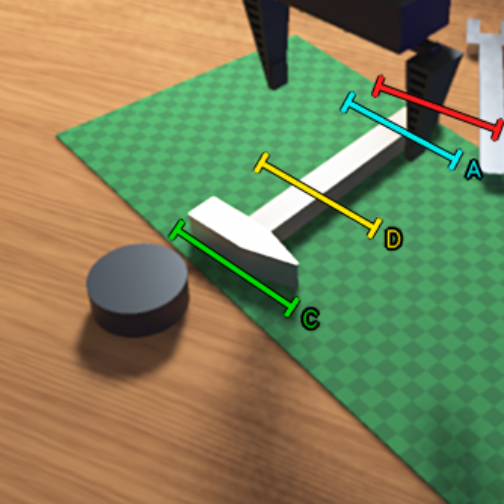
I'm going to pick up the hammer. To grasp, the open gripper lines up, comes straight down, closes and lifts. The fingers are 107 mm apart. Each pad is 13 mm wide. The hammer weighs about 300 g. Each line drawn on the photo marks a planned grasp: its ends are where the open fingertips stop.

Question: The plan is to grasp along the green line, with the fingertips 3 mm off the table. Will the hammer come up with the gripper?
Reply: No.
